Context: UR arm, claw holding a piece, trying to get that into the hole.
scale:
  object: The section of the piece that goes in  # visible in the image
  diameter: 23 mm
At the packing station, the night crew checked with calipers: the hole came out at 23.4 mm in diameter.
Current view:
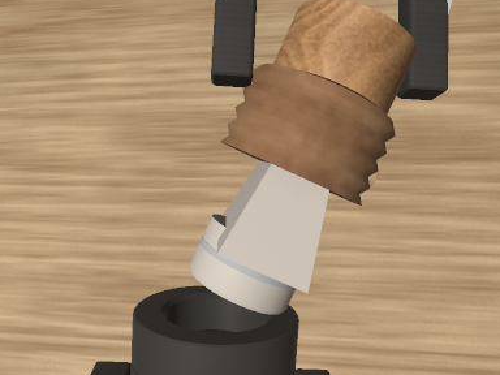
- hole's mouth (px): [217, 310]
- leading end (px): [236, 288]
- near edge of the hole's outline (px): [214, 330]
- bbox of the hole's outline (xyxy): [165, 293, 267, 330]
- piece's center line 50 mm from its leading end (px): [334, 76]
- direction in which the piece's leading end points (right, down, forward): [-0.41, 0.91, 0.07]
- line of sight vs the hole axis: 69.7°
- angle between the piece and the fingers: 23.5°
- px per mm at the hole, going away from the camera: 1.6
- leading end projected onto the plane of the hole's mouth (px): [235, 319]
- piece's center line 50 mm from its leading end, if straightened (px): [251, 52]
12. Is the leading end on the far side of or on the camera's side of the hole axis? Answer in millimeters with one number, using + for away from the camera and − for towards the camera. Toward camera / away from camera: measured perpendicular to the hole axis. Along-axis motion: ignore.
-4.8
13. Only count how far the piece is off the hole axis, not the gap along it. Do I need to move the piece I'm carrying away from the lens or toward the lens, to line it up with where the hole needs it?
I need to move it away from the lens.
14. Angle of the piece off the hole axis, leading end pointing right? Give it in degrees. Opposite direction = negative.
-21.0
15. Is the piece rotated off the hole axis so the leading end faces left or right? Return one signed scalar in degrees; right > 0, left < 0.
-21.0
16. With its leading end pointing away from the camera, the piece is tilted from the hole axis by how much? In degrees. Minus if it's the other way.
-1.7
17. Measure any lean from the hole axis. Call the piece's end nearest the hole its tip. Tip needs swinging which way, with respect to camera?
Away from the camera.
